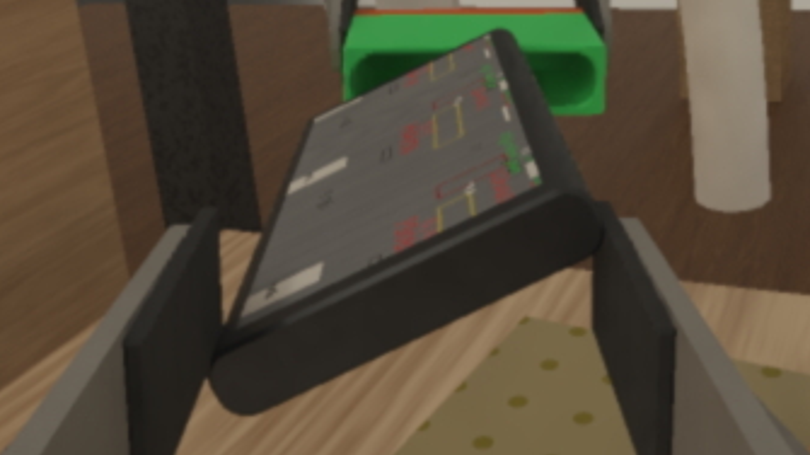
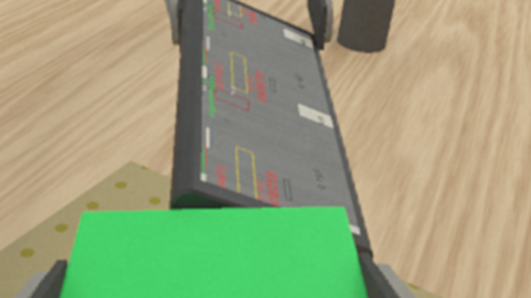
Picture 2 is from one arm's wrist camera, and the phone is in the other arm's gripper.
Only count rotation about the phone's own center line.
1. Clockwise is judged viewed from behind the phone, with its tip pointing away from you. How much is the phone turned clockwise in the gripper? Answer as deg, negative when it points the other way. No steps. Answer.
-25.8
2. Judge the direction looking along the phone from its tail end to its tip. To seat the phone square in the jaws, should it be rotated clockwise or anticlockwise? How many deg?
clockwise, 25.8°
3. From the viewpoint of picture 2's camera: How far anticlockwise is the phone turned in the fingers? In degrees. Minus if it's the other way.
-25.8
